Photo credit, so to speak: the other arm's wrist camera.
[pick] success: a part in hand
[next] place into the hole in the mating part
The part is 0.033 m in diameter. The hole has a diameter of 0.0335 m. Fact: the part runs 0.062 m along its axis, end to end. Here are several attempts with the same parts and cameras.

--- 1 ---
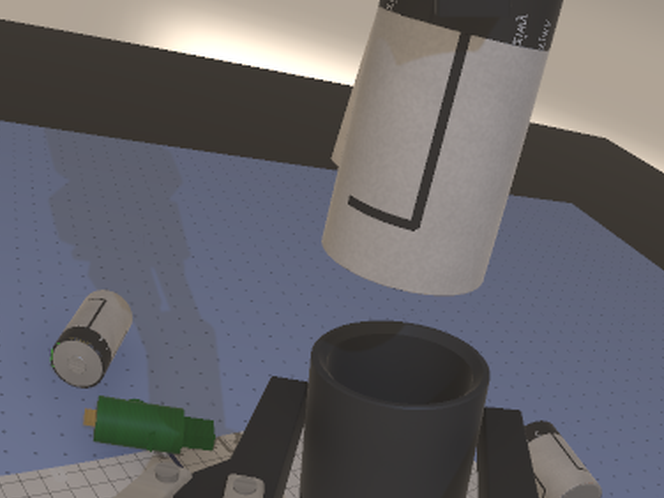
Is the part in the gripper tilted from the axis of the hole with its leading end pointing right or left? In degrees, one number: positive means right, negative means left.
-7
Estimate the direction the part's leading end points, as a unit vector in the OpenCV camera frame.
[-0.25, 0.94, 0.22]

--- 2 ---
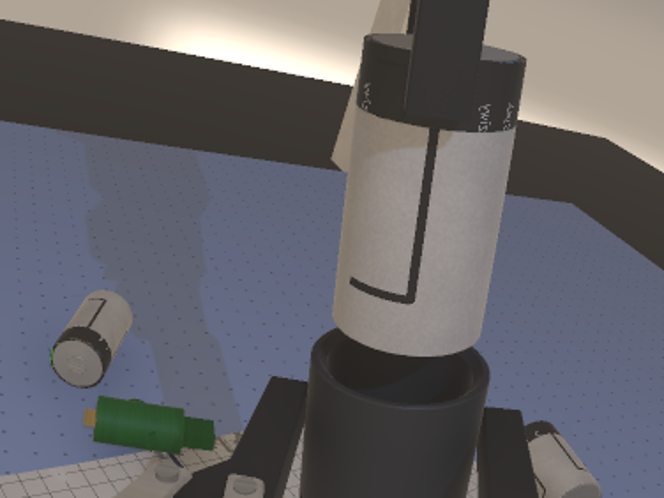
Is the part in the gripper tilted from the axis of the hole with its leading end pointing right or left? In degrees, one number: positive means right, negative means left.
0
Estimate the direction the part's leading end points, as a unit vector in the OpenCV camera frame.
[-0.14, 0.96, 0.24]
